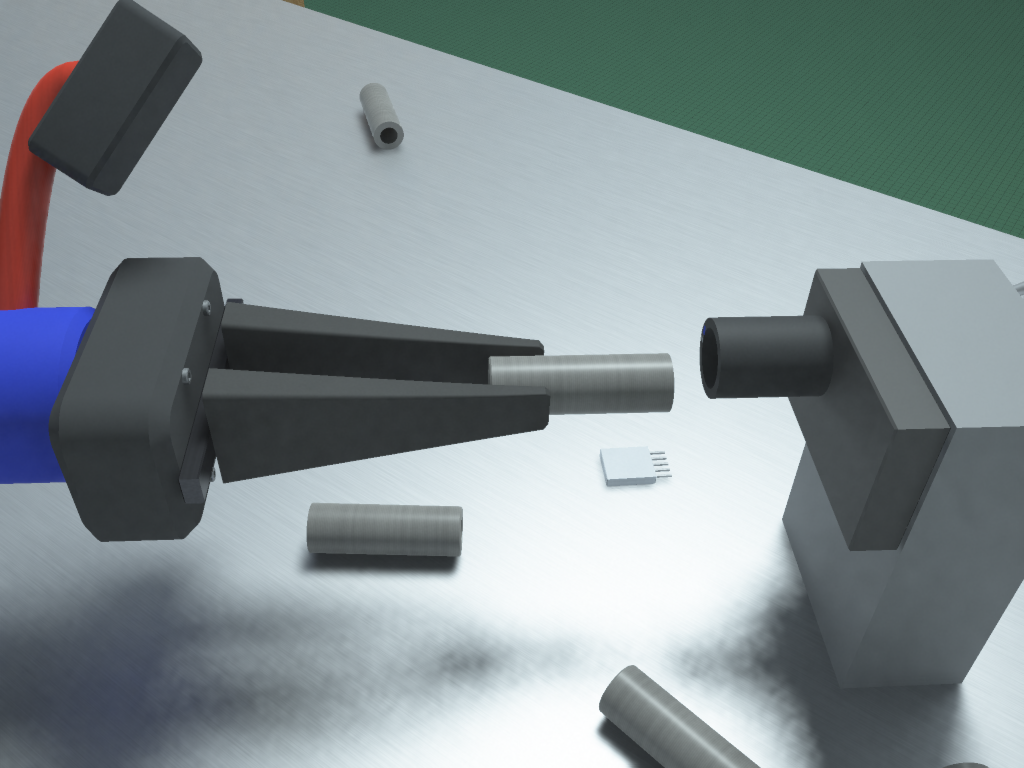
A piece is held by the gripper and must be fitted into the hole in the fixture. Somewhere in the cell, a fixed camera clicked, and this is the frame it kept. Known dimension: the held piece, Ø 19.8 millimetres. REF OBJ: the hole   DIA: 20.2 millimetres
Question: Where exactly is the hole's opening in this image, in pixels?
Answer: [709, 358]
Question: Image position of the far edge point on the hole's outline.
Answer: [701, 358]
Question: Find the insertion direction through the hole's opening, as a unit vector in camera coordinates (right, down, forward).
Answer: [1.00, -0.02, 0.06]
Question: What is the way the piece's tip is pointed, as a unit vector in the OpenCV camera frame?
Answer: [1.00, -0.02, 0.06]
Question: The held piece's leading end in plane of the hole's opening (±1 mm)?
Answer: No
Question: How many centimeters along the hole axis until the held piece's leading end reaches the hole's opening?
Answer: 1.2 cm
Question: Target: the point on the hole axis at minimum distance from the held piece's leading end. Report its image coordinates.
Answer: [672, 358]
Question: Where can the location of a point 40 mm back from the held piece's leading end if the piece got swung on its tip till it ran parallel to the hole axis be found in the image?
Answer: [548, 385]
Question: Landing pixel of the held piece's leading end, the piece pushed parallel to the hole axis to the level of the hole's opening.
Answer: [704, 381]
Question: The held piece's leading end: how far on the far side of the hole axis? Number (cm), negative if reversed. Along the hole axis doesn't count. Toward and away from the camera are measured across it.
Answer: 0.7
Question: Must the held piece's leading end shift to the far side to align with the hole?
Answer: No
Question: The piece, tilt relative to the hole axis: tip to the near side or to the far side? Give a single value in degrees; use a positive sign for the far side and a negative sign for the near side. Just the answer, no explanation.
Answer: 0
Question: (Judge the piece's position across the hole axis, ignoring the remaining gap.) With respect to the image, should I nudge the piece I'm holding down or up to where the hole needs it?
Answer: up
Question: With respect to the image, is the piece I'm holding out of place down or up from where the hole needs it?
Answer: down
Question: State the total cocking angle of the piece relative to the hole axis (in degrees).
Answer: 0°
